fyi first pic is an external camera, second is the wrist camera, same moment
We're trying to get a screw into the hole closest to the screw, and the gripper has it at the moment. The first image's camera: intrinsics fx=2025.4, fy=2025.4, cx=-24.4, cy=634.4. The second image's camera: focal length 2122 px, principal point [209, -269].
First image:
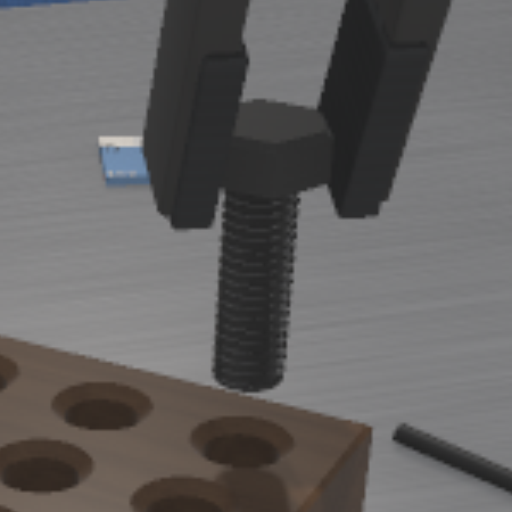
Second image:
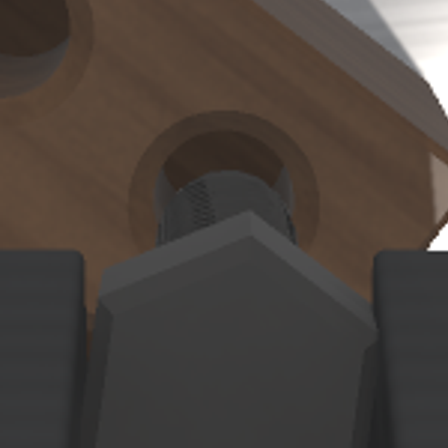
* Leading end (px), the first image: [247, 376]
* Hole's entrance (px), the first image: [241, 441]
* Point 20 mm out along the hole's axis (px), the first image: [252, 310]
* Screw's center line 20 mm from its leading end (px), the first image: [258, 239]
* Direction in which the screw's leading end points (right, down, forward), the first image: [0.01, 0.82, 0.57]
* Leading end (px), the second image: [226, 238]
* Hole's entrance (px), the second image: [223, 206]
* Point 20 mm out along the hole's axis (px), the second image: [225, 278]
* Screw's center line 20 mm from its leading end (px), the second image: [227, 319]
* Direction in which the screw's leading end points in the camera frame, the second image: [0.01, -0.01, 1.00]
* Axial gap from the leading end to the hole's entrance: 10 mm
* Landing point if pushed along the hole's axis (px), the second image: [225, 204]
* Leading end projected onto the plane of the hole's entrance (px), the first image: [242, 440]

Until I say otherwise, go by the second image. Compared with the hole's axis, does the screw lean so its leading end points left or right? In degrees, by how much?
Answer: 0°

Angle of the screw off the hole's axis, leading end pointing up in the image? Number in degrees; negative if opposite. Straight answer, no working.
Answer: 0

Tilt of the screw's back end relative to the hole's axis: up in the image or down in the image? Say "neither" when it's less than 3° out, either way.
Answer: neither
